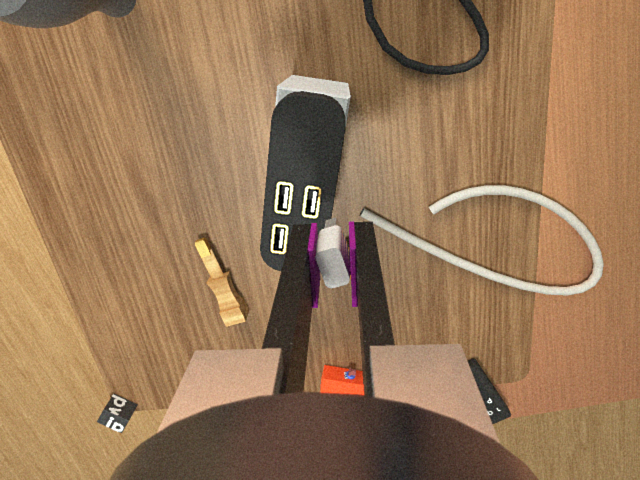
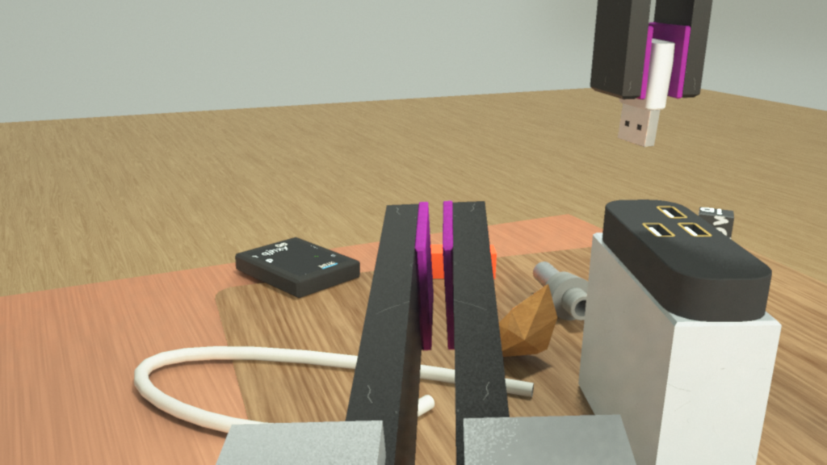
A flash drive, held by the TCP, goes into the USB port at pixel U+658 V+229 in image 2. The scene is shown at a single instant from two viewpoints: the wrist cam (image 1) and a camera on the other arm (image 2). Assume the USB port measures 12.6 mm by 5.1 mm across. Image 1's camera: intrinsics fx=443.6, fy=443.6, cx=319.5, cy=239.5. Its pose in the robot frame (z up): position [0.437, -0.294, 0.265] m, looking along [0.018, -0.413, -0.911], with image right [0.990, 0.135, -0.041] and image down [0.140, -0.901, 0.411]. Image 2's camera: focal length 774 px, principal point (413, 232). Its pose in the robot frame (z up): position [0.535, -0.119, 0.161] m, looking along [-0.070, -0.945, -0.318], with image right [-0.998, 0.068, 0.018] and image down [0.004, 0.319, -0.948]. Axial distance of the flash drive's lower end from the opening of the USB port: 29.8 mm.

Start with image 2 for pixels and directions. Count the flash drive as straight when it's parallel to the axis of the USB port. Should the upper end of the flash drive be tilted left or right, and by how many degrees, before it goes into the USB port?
Left, 2.8 degrees
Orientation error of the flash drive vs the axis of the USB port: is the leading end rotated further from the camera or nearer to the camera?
Further
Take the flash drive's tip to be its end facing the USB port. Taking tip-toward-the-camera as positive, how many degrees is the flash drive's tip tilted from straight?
-2.1 degrees
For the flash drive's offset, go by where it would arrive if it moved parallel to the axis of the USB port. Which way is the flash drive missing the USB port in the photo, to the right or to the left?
It's missing it to the left.
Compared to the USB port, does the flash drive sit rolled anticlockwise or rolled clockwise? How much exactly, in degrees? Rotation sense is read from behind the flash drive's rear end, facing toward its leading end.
26.6 degrees anticlockwise
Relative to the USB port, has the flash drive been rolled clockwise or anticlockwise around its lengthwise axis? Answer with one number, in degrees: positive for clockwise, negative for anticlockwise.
-26.6
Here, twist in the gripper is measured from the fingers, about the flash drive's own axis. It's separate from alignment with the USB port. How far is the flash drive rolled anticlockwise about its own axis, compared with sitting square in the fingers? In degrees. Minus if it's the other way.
+15.2
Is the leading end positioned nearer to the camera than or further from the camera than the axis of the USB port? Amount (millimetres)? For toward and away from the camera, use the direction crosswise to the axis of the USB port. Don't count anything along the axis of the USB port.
3.9 mm nearer
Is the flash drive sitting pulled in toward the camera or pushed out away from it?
Pulled in toward the camera, 3.9 mm.
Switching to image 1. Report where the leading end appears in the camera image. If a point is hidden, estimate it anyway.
(336, 233)
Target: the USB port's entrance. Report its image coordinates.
(311, 202)
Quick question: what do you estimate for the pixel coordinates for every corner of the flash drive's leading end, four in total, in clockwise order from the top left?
(325, 220), (336, 216), (346, 245), (335, 248)
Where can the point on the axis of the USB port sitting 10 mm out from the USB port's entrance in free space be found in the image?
(310, 210)
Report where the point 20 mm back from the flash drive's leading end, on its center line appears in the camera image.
(334, 253)
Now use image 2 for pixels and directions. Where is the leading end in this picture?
(635, 142)
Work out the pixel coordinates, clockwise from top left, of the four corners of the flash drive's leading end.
(617, 138), (627, 137), (654, 146), (644, 147)
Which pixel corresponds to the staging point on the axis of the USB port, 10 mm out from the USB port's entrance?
(661, 201)
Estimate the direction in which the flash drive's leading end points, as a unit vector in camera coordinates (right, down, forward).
[-0.05, 0.93, 0.36]
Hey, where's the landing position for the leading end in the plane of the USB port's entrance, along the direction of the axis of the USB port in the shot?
(625, 229)
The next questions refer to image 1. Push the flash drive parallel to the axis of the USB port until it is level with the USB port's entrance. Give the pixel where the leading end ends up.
(336, 206)
